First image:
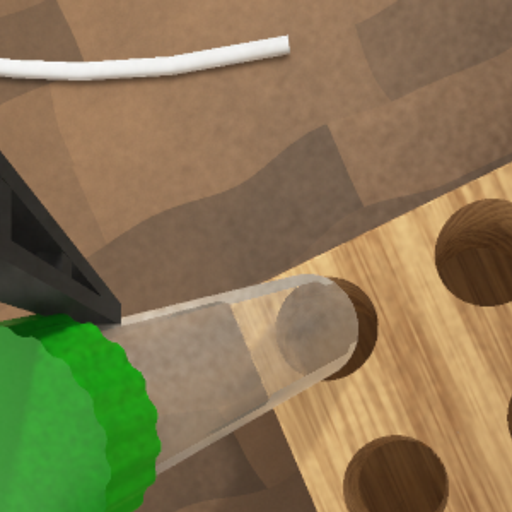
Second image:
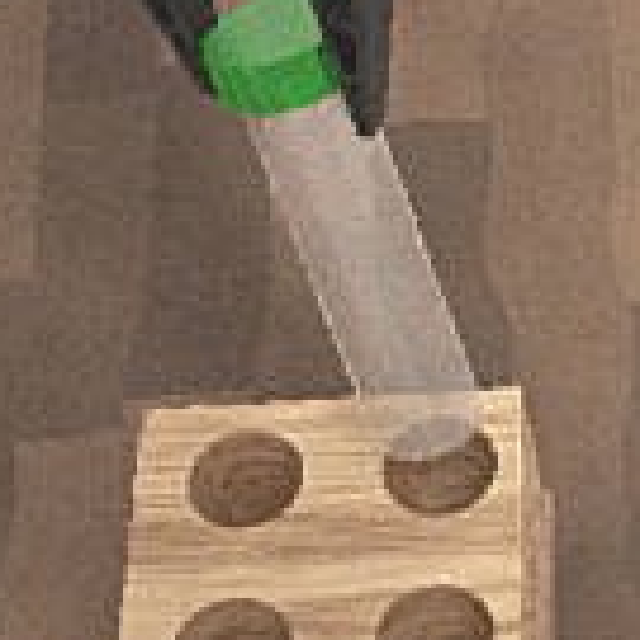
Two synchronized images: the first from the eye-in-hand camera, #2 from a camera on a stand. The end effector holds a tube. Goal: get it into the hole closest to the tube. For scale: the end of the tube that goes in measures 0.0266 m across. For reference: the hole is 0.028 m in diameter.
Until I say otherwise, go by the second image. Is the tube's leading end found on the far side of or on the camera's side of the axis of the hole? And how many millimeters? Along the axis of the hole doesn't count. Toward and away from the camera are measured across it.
far side, 2.9 mm
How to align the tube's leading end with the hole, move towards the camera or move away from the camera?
towards
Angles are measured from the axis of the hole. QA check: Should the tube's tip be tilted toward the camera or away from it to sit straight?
The tip should be tilted 21° away from the camera.
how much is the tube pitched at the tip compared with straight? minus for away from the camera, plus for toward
+21°
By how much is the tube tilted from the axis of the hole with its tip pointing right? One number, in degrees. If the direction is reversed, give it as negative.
5
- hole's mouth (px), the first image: (326, 328)
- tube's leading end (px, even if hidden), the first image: (309, 326)
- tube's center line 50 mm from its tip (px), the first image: (219, 363)
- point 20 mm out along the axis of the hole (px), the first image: (316, 315)
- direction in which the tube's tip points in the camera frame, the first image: [0.40, -0.29, 0.87]
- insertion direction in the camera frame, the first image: [0.19, 0.00, 0.98]
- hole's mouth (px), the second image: (439, 466)
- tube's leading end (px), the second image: (431, 428)
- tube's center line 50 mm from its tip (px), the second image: (366, 259)
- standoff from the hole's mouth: 12.7 mm
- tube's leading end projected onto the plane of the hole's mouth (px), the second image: (439, 456)
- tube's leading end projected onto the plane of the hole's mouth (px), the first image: (316, 334)
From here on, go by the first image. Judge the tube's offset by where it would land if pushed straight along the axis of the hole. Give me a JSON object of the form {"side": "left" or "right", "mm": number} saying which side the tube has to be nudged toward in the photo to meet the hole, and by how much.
{"side": "right", "mm": 2.6}
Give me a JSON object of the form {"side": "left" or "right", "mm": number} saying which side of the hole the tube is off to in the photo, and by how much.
{"side": "left", "mm": 2.6}
